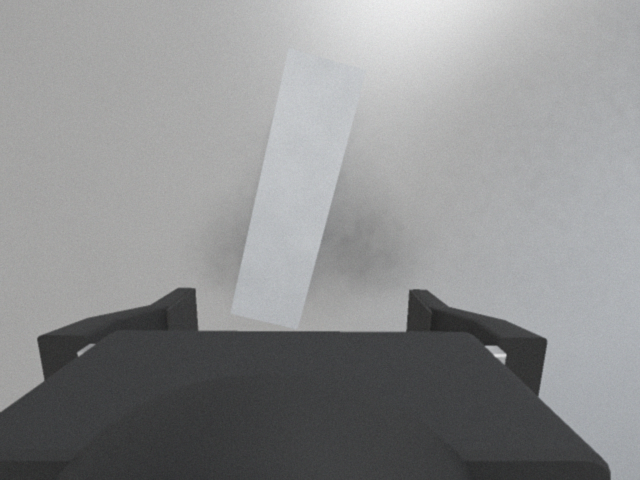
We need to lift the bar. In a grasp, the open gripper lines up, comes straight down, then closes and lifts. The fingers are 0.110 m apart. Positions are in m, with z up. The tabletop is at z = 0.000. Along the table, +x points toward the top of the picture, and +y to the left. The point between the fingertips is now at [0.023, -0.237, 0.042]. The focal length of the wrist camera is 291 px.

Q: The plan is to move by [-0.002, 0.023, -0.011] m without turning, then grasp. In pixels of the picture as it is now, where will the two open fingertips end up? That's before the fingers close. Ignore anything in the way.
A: [165, 305] and [361, 306]

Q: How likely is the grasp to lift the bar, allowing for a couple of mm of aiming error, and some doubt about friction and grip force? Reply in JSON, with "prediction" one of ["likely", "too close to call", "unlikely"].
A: {"prediction": "too close to call"}

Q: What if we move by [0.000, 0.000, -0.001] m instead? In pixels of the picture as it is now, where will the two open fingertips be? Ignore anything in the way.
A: [198, 308] and [406, 309]

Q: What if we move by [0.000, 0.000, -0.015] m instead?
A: [207, 298] and [399, 299]
